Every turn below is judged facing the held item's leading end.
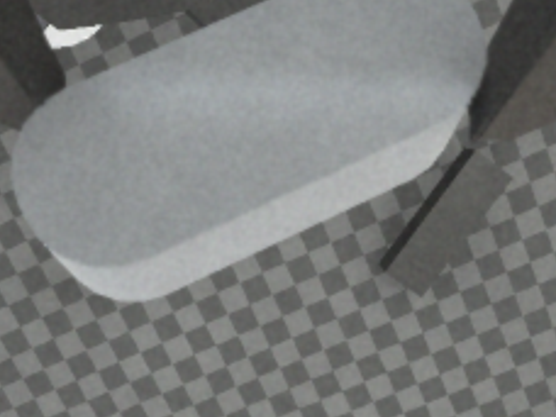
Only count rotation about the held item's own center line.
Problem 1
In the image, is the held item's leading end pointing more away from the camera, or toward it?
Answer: away
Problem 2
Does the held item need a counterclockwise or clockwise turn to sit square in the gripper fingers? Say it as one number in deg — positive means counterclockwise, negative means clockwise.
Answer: 27
